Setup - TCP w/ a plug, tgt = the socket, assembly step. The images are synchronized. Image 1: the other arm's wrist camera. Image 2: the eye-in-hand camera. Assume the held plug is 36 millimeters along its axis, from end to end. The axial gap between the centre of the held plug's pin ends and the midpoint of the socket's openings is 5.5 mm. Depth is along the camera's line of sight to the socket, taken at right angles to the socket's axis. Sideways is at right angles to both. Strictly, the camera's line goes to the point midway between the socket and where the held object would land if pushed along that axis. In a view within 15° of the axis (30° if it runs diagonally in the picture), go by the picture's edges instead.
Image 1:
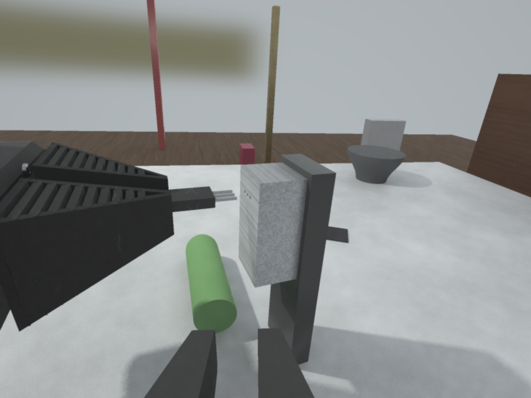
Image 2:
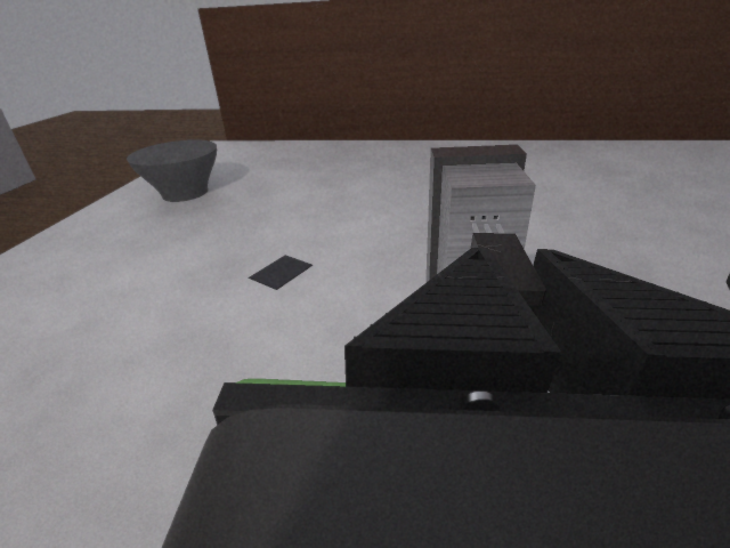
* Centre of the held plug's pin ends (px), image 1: (234, 194)
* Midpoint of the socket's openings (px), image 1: (247, 195)
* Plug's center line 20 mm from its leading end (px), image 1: (185, 199)
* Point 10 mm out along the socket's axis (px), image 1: (224, 197)
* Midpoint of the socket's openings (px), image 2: (484, 218)
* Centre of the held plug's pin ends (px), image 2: (485, 225)
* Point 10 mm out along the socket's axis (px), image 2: (491, 233)
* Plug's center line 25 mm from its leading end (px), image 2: (506, 270)
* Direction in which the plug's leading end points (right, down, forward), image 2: [0.04, -0.54, 0.84]
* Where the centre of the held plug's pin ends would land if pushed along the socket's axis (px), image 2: (482, 217)
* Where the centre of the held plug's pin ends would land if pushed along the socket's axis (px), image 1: (246, 193)
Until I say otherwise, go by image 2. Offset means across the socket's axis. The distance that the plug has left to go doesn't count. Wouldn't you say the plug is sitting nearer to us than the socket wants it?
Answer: Yes
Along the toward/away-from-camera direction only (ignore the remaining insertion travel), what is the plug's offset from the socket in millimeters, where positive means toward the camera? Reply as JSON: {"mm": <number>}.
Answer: {"mm": 0.7}
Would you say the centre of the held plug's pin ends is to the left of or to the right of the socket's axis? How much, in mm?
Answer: Left, 0.5 mm
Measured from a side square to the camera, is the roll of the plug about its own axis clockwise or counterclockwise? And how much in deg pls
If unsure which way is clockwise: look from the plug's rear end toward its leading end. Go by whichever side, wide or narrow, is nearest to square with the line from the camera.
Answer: Clockwise, 29 deg
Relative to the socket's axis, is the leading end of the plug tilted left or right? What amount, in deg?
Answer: Right, 1 deg
